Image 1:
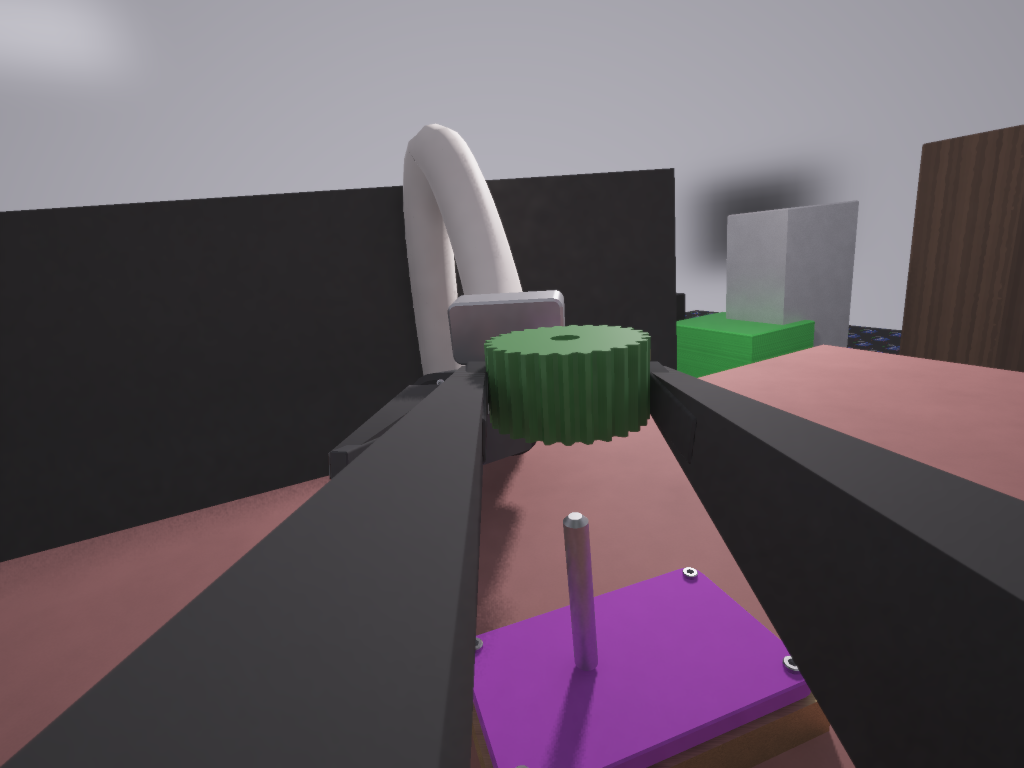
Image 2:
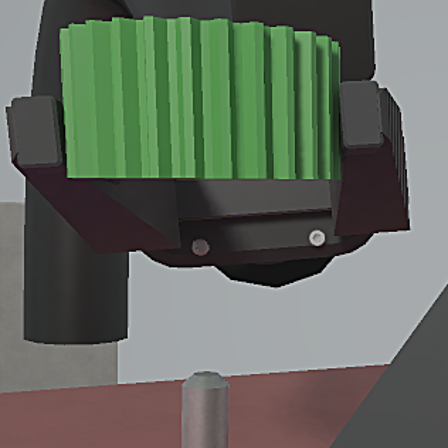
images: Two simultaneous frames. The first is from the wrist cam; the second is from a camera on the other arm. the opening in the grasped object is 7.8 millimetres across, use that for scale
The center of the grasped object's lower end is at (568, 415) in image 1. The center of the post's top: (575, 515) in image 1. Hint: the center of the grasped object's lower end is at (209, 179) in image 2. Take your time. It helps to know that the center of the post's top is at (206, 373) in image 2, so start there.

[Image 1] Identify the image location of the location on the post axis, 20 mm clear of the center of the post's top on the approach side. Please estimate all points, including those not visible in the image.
(570, 453)
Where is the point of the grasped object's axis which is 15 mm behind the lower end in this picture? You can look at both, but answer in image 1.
(566, 362)
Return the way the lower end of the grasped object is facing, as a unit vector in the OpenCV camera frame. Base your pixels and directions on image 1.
[0.07, 0.96, 0.25]
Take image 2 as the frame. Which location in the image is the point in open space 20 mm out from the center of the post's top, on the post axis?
(207, 253)
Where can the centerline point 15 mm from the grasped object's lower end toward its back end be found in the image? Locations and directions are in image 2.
(206, 85)
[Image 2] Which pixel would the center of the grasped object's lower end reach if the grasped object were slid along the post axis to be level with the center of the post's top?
(207, 372)
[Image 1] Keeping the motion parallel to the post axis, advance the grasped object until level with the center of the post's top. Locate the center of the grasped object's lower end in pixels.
(575, 518)
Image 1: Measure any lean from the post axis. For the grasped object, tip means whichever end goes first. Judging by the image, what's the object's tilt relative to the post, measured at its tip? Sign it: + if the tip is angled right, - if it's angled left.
-2°
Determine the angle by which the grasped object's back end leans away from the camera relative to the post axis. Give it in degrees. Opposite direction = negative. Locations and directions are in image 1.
1
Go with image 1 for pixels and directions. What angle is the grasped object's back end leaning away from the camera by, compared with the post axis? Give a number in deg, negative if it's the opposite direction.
1
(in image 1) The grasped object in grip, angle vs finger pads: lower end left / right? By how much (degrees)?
Right, 4 degrees
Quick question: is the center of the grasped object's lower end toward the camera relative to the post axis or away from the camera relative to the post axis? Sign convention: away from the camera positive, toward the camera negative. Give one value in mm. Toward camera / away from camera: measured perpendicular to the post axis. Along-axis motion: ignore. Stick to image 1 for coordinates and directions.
-2
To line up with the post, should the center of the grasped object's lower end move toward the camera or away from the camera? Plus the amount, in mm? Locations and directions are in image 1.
Away, 2 mm
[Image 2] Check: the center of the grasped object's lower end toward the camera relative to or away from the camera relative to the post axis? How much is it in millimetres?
Away, 2 mm
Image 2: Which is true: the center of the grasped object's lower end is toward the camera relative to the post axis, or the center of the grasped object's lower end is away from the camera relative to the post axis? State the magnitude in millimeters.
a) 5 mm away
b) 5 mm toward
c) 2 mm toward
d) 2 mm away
d
